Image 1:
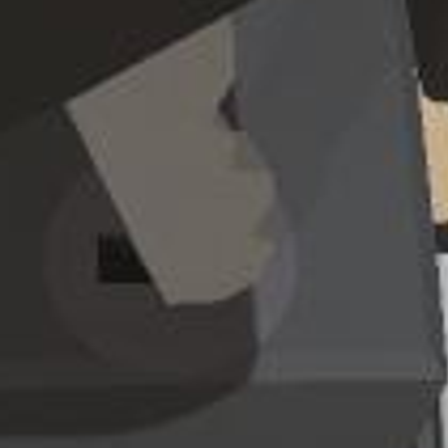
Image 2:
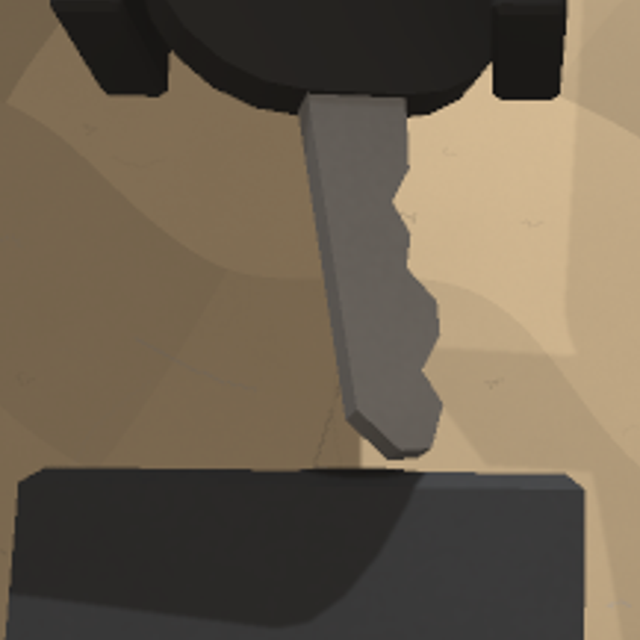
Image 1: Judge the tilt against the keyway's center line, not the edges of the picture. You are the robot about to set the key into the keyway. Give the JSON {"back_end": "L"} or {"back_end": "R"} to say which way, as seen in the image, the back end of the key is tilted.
{"back_end": "L"}
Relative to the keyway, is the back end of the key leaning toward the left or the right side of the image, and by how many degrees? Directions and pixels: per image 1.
Toward the left side, 11 degrees
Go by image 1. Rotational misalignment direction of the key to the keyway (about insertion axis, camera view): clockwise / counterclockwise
counterclockwise
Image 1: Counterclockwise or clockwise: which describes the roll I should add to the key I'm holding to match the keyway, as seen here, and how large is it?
Clockwise, 26°.
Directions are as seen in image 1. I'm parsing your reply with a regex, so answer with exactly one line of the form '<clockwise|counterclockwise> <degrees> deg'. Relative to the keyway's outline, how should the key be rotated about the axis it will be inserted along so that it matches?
clockwise 26 deg
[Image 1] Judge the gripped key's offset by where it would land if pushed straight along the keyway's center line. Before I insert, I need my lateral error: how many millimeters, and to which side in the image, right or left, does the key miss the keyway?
3.1 mm, right
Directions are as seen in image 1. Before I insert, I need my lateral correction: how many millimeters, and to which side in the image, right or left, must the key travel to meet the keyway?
3.1 mm, left
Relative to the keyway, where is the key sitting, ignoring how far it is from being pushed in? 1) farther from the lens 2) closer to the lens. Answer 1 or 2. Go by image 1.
2
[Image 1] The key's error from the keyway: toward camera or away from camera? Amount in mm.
Toward camera, 1.2 mm.
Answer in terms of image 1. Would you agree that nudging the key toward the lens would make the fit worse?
Yes
